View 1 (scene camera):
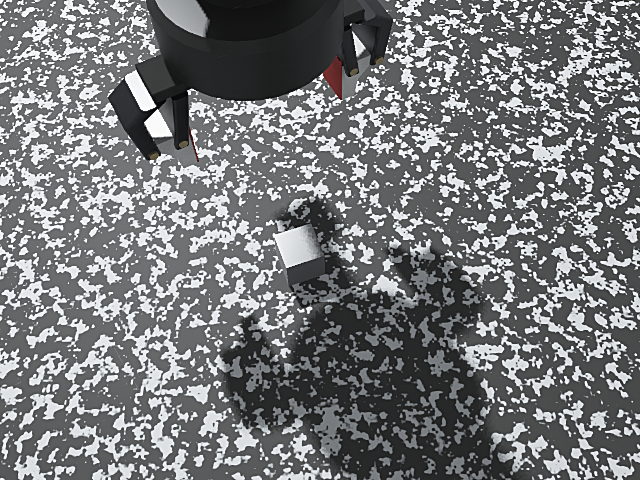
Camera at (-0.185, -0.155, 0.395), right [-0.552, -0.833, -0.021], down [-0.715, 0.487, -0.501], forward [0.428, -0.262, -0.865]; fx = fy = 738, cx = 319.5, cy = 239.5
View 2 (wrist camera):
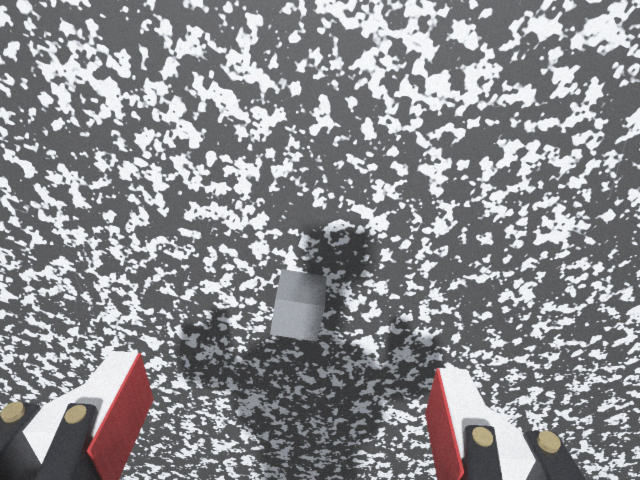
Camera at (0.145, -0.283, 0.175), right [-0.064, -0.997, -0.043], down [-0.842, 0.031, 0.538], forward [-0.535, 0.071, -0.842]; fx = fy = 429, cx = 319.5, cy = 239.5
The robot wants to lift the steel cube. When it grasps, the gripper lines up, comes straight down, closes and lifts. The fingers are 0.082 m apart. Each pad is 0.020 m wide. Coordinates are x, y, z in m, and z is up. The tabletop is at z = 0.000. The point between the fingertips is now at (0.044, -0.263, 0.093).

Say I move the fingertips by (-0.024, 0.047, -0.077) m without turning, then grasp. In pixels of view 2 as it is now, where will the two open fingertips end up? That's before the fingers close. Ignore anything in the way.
(128, 281) and (298, 289)

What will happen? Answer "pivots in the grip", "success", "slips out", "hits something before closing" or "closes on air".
hits something before closing

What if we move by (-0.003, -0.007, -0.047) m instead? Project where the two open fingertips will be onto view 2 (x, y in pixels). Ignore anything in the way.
(213, 283) and (425, 293)

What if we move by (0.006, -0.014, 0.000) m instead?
(190, 362) and (483, 378)

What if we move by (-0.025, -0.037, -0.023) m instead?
(291, 370) and (520, 382)

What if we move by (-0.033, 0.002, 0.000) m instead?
(169, 443) and (416, 457)

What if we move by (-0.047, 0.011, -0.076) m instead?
(211, 317) and (375, 326)

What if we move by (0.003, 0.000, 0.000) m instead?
(145, 370) and (431, 385)

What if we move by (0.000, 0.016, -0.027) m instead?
(132, 313) and (368, 325)

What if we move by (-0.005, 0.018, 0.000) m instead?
(94, 388) and (367, 403)
